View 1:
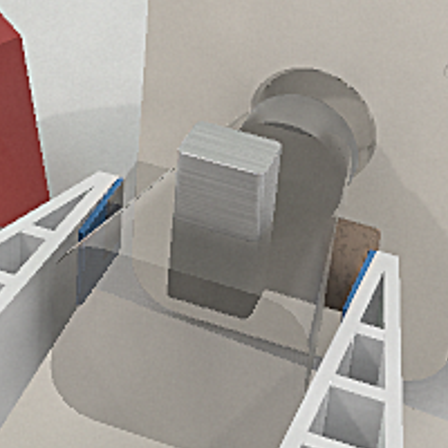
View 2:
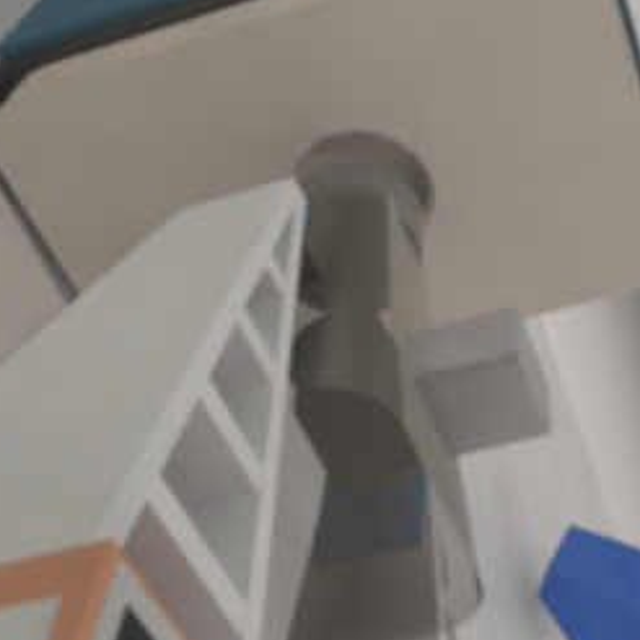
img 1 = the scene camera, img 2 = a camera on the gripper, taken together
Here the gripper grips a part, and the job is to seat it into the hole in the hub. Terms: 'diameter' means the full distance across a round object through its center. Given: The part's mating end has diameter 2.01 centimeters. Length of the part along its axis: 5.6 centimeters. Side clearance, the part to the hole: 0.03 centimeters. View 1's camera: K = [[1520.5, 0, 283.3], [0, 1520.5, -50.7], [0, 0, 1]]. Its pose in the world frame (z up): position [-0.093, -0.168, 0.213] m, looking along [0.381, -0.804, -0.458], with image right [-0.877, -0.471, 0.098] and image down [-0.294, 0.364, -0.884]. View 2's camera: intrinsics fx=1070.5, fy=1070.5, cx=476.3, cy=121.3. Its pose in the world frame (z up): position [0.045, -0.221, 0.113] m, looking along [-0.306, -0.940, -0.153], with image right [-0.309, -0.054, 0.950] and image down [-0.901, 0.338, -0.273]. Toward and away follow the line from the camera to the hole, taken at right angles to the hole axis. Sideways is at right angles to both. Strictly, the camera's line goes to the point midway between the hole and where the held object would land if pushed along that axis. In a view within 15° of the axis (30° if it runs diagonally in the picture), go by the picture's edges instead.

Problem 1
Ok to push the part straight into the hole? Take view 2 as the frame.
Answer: Yes. It's lined up and straight, so guide it straight in.
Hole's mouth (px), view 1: (312, 126)
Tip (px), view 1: (301, 144)
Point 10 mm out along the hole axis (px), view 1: (293, 157)
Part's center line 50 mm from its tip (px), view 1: (191, 332)
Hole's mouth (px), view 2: (358, 195)
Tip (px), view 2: (355, 217)
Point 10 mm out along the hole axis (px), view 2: (352, 234)
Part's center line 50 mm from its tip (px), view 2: (307, 491)
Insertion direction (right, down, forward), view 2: [0.00, -0.49, 0.87]
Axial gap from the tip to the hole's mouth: 0.006 m
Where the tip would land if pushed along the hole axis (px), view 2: (358, 195)
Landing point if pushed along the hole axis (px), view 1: (312, 126)
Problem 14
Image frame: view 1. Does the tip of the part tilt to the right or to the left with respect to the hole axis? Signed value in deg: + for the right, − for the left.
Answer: 0
